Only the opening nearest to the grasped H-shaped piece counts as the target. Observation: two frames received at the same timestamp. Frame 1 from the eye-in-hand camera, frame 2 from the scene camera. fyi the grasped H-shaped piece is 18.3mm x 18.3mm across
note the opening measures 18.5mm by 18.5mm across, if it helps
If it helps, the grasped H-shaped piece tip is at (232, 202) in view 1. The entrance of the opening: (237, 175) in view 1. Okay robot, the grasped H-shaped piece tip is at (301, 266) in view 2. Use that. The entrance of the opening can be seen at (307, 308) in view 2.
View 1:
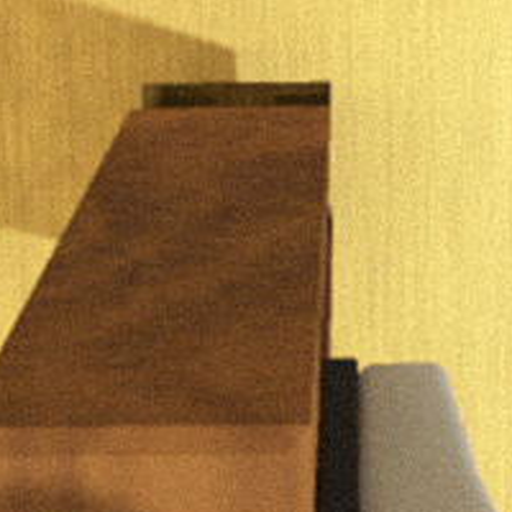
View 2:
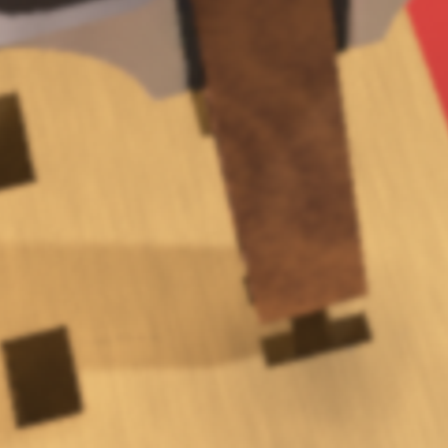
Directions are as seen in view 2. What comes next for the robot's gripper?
It's lined up and straight, so guide it straight in.
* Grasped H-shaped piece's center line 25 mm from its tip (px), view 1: (216, 270)
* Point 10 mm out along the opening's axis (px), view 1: (235, 194)
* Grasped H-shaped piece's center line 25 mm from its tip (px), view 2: (287, 186)
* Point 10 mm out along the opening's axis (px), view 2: (303, 277)
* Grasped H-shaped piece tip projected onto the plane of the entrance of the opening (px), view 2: (306, 308)
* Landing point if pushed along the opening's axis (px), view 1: (236, 175)
